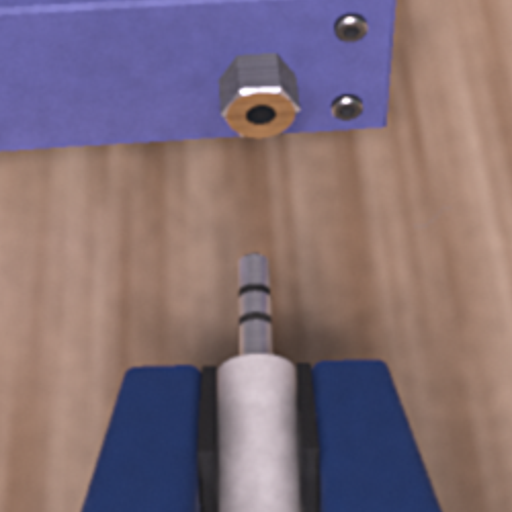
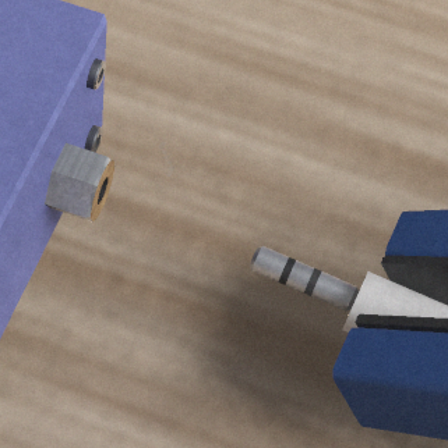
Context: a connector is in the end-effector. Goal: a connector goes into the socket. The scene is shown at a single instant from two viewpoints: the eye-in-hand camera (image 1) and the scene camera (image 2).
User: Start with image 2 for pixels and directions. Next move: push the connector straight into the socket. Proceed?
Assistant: No. Tilt the connector's tail end 5° up in the image and 3° toward the camera, pivoting on its leading end. Move the connector 1.9 mm up in the image and 1.3 mm away from the camera. Then push it straight in.

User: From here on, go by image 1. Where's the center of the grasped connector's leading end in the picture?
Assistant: (253, 258)

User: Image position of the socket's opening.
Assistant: (260, 114)

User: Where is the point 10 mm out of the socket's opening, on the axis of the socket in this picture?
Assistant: (266, 177)

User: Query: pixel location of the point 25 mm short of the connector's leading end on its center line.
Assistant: (259, 471)

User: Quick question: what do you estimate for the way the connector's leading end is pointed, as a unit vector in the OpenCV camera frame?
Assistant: [-0.04, -0.79, 0.61]

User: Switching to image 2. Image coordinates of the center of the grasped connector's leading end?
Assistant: (253, 256)

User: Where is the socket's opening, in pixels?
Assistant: (102, 190)

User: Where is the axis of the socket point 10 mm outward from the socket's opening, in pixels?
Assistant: (174, 214)

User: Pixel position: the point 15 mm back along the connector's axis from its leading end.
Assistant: (362, 303)

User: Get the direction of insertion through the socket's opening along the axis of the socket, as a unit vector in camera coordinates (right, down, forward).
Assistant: [-0.93, -0.32, 0.18]

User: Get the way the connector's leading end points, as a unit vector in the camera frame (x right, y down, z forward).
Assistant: [-0.91, -0.40, 0.13]

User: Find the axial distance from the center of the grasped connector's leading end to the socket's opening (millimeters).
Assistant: 21.6 mm

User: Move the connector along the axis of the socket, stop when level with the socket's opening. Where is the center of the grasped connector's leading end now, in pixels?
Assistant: (96, 203)

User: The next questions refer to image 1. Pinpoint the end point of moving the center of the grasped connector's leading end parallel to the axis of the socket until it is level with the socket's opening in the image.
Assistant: (242, 115)

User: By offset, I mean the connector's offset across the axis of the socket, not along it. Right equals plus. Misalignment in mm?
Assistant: -2.3 mm

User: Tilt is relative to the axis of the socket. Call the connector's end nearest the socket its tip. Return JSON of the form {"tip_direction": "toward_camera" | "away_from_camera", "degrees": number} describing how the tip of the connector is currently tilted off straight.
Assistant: {"tip_direction": "toward_camera", "degrees": 5}

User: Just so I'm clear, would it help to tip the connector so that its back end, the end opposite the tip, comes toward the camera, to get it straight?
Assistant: Yes
